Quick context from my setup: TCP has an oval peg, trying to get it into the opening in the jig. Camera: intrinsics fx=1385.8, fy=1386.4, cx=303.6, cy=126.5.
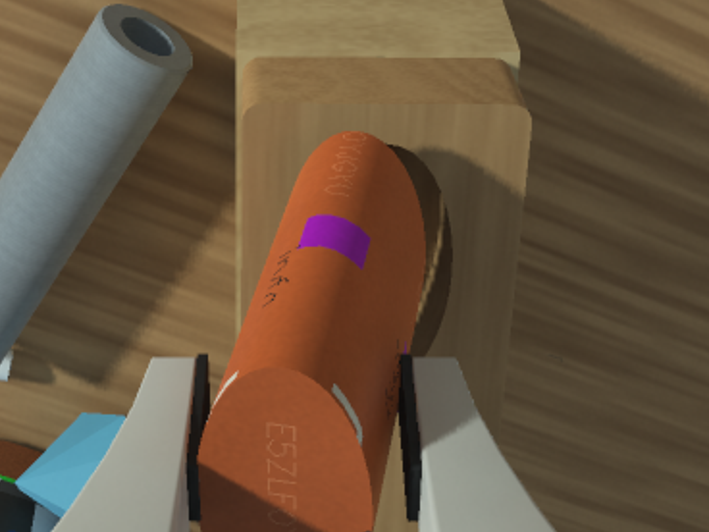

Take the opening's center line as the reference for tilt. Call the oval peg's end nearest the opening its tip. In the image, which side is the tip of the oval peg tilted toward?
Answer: Right

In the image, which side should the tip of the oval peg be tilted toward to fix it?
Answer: Left

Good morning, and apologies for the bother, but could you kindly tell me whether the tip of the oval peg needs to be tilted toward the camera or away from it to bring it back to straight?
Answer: Away

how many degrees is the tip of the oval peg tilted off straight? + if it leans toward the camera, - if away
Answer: +3°

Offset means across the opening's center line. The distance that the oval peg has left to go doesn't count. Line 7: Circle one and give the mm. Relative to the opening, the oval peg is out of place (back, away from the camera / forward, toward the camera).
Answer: Forward, toward the camera, 7.1 mm

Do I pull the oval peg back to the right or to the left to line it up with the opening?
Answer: right
